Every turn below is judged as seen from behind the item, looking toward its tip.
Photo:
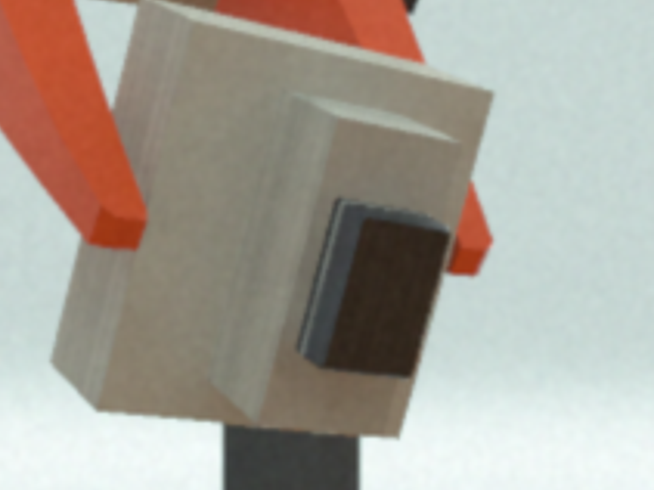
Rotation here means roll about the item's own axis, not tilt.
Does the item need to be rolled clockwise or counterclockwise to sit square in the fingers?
clockwise
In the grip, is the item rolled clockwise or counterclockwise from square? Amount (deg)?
counterclockwise, 4.1°
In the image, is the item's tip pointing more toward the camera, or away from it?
toward
